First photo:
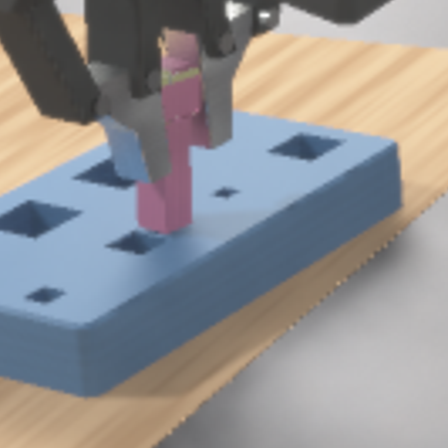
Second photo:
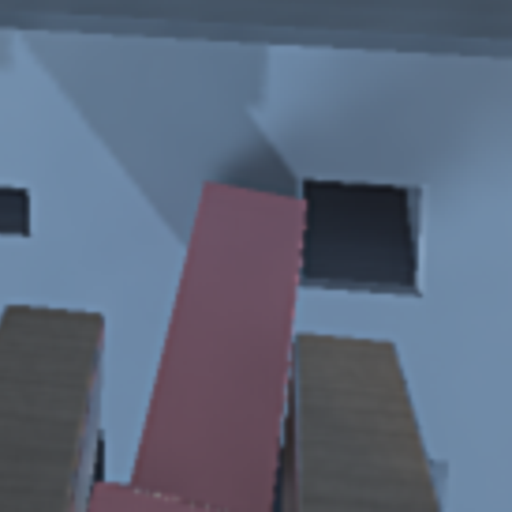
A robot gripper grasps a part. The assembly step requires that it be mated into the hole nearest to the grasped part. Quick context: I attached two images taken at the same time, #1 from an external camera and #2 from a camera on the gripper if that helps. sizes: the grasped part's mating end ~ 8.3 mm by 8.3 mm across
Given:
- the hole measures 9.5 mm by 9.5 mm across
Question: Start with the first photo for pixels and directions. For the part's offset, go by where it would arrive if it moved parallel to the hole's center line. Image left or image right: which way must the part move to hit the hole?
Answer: Image left

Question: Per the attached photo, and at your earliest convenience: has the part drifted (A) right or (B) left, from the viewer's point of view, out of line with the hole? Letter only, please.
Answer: A

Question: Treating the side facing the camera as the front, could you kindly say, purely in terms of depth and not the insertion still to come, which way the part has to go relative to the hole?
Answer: Toward the front

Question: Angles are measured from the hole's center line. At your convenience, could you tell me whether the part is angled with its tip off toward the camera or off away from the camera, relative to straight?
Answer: Toward

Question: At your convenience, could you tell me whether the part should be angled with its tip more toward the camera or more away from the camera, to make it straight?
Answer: Away

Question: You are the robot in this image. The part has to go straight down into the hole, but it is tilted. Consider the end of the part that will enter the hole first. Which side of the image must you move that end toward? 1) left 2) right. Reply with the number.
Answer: 2

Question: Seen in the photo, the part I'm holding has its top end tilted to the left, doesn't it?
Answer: No

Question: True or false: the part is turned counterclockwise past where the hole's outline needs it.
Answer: False
